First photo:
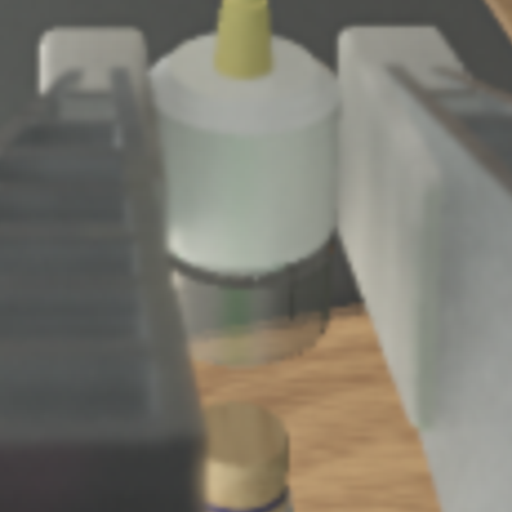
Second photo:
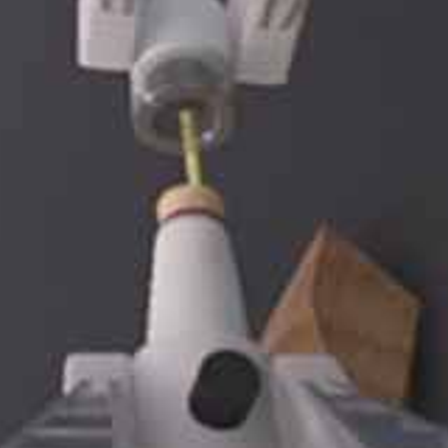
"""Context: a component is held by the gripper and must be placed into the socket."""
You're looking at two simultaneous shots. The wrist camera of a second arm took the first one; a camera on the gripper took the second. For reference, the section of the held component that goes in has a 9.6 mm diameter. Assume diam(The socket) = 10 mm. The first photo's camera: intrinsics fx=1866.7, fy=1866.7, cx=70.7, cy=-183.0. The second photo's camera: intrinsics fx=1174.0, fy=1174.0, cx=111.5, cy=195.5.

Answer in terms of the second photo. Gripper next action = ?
Move the component 2.4 mm nearer to the camera. Then guide it straight in.
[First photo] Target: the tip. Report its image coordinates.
[236, 433]
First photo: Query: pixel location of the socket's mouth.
[235, 312]
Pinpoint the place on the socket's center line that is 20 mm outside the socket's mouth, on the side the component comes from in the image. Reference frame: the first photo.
[230, 500]
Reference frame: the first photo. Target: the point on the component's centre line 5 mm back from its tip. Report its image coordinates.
[235, 478]
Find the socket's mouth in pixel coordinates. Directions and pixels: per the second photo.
[184, 121]
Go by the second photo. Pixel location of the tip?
[190, 204]
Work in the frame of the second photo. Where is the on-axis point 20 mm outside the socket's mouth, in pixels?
[190, 224]
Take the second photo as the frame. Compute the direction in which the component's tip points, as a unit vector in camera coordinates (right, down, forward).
[0.00, -0.78, 0.63]
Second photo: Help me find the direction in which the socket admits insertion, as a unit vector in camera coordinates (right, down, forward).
[0.00, -0.78, 0.63]
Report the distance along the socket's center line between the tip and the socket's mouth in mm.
14.5 mm
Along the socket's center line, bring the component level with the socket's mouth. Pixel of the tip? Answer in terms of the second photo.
[186, 131]
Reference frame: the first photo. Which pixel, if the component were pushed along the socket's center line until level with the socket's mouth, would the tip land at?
[241, 297]
